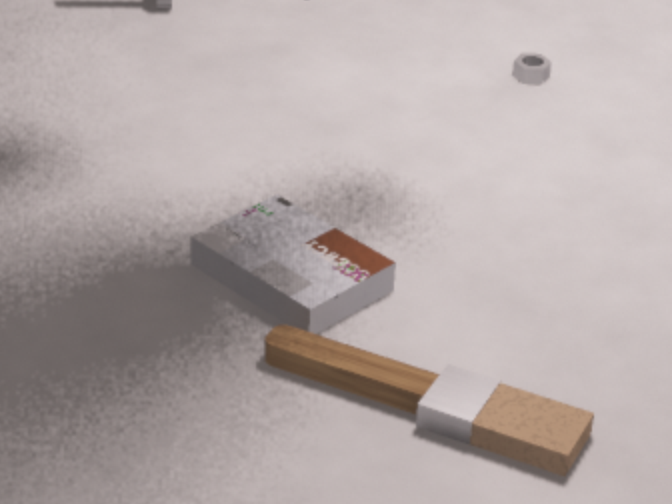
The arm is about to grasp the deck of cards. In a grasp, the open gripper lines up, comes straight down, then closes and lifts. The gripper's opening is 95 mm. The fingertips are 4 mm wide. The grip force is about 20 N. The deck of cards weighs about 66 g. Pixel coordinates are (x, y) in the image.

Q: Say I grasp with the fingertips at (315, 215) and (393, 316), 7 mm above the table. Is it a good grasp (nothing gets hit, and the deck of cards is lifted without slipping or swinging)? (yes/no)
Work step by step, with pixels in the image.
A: Way in: clear.
The fingers overlap it by 10 mm from their tips.
They meet a corner or a slope.
That's too steep for friction to hold.
Answer: no
